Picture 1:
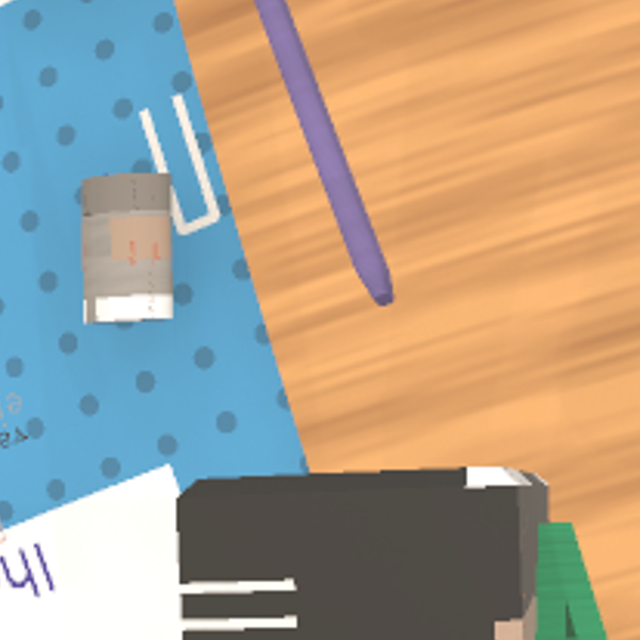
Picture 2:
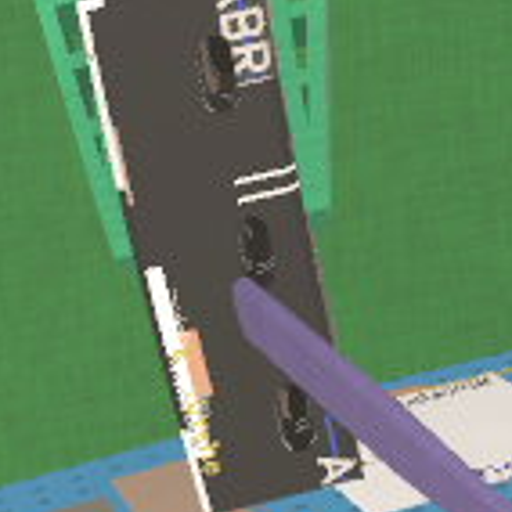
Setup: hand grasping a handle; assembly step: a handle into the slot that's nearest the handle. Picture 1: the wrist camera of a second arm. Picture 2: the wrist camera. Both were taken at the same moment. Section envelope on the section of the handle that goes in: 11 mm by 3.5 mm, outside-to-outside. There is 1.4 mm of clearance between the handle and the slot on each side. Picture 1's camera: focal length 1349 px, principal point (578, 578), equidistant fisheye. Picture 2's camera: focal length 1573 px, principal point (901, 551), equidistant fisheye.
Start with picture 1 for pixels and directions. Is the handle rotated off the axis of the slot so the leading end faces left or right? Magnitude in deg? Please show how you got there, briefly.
Leading end at (384, 300)
30 mm back along its center line: (308, 102)
If it were straight, that would be at (380, 80)
The difference has a component of 72.7 px left
At about 7.46 px/mm, that's 72.7 / 7.46 = 9.7 mm
Its rear end leans asin(9.7 / 30) = 19° that way, so its leading end points right
Answer: right, 19 deg
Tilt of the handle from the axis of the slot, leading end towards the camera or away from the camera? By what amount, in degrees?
towards, 7 deg
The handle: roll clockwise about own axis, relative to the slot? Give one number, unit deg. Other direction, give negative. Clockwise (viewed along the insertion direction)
1
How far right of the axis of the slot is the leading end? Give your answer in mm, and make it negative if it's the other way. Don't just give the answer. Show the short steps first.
Leading end at (384, 300), slot at (368, 477)
Gap along the axis ≈ 23.0 mm
Pushed straight in, it lands at (389, 476)
Its miss has a component of 20.5 px right
Scale that way ≈ 7.7 px/mm
Offset = 20.5 / 7.7 = 2.7 mm
Answer: 2.7
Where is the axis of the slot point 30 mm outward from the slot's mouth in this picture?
(362, 248)
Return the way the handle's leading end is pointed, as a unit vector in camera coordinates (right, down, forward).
[0.37, 0.93, 0.00]
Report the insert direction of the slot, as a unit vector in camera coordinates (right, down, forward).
[0.03, 1.00, 0.07]
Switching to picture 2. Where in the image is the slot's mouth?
(255, 253)
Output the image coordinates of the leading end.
(240, 301)
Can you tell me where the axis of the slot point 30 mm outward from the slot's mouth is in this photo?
(255, 310)
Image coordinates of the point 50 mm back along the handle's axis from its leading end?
(361, 407)
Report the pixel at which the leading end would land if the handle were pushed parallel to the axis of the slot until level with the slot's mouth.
(241, 257)
